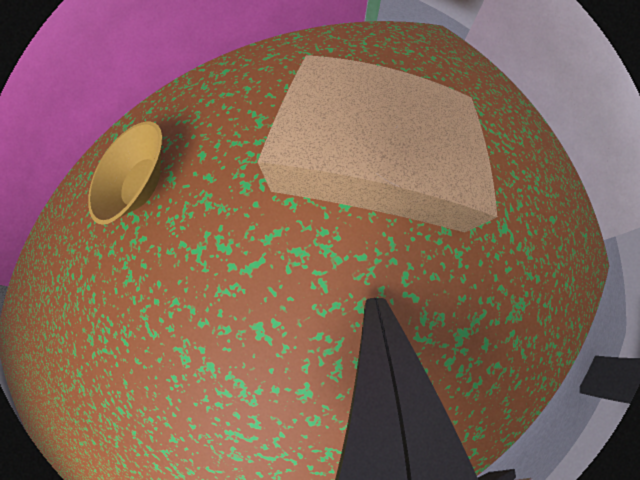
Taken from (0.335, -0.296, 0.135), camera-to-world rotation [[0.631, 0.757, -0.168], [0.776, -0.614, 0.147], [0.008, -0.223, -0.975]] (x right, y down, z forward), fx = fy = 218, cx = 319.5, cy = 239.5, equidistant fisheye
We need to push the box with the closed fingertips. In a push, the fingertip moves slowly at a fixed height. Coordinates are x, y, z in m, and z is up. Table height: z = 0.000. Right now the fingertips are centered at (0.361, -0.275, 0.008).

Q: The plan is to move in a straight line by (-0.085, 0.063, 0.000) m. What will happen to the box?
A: It slides, and turns clockwise by about 15° (seen from above).

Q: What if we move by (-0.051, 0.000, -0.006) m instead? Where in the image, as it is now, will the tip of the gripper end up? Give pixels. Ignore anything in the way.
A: (320, 237)

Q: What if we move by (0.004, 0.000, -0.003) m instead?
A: (377, 305)
